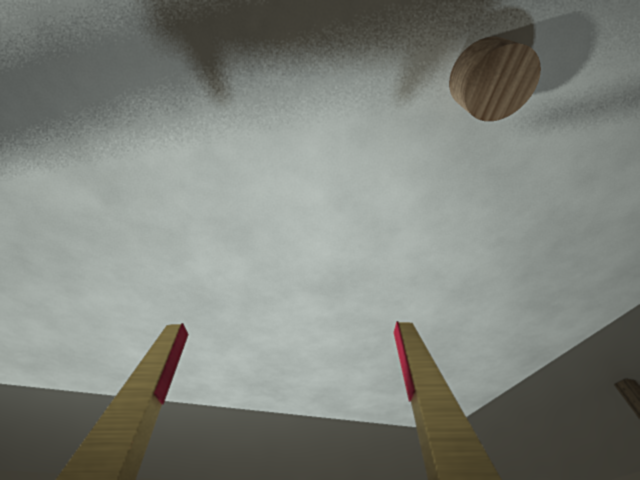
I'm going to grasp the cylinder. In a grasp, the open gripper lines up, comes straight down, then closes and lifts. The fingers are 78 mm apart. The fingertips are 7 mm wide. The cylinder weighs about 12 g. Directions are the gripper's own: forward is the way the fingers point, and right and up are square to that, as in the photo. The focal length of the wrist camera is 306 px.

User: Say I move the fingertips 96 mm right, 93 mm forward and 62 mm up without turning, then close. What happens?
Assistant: It's held firmly, and lifts cleanly.

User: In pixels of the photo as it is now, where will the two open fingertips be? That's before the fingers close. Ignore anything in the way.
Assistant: (415, 83) and (576, 83)

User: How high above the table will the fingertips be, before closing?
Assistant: 17 mm
